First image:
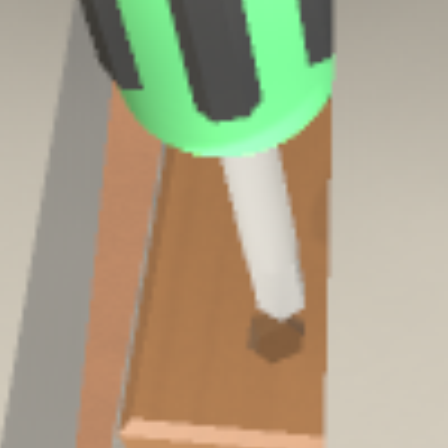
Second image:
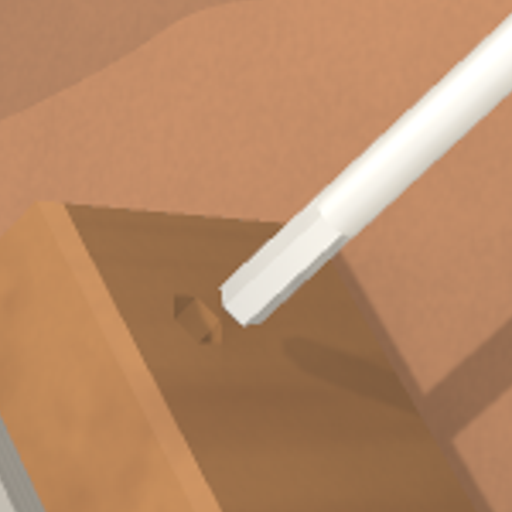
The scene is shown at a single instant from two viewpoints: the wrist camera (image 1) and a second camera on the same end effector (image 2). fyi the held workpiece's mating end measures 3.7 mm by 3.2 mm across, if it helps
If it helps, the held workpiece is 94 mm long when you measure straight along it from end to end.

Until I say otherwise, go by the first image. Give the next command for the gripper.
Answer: Tilt the held workpiece's back end 2 deg left, pivoting on its tip. Twist it 7 deg clockwise, as seen from its back end. Move the held workpiece 1.3 mm left and 1.8 mm to the near side. Then slide it straight in.
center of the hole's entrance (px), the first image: (276, 334)
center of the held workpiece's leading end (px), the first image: (281, 297)
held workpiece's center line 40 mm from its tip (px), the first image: (232, 75)
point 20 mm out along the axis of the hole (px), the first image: (239, 234)
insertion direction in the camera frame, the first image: [0.09, 0.44, 0.89]
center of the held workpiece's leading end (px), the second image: (238, 306)
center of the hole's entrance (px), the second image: (197, 319)
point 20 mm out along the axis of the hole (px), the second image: (395, 117)
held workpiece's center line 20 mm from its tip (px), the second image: (440, 118)
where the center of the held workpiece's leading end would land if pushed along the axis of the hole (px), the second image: (221, 323)
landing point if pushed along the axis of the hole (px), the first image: (284, 305)

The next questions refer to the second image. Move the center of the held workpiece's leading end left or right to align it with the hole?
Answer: left

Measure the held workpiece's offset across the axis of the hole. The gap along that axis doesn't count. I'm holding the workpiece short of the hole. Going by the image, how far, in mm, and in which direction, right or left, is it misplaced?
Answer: 1.4 mm, right
